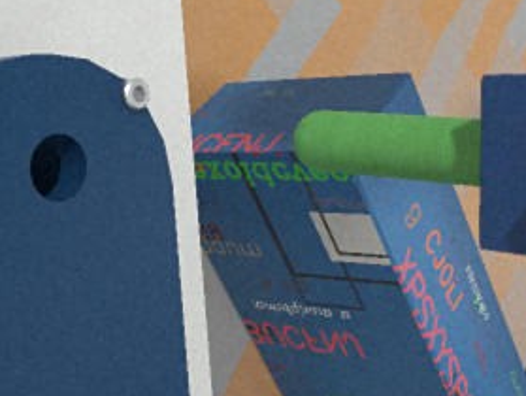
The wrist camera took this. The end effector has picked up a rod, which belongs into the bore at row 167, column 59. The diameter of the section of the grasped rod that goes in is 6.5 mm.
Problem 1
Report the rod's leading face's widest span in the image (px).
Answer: 27
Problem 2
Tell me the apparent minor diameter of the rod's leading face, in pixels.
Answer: 18
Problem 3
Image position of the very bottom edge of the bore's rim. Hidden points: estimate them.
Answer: (58, 202)
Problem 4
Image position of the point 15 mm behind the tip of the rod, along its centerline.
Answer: (413, 147)
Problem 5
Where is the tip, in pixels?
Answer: (300, 139)
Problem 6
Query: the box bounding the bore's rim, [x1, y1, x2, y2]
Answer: [29, 133, 86, 202]
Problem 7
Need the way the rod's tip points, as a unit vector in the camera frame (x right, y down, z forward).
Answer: [-0.79, -0.04, 0.61]
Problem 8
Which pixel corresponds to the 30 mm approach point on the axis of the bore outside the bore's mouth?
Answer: (253, 169)
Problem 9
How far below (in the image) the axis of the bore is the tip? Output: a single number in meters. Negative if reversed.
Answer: -0.0031
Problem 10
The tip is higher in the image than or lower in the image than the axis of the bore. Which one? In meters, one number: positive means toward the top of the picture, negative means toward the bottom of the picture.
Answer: 0.0031
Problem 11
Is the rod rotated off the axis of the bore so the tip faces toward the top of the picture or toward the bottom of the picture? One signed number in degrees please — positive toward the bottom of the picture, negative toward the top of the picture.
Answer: -3.9
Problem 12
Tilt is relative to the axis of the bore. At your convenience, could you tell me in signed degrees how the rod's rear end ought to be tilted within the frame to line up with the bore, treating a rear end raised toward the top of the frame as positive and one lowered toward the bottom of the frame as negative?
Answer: +3.9°
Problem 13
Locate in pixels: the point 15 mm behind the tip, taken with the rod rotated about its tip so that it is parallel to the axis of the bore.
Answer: (415, 137)
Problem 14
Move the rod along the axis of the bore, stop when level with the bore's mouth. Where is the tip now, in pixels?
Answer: (139, 141)
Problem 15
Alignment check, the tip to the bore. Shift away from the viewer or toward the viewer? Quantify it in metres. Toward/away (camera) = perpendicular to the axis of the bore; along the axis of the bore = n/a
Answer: 0.0120 m toward
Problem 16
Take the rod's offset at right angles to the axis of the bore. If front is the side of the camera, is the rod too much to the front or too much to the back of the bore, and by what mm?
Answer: Too much to the back, 12.0 mm.
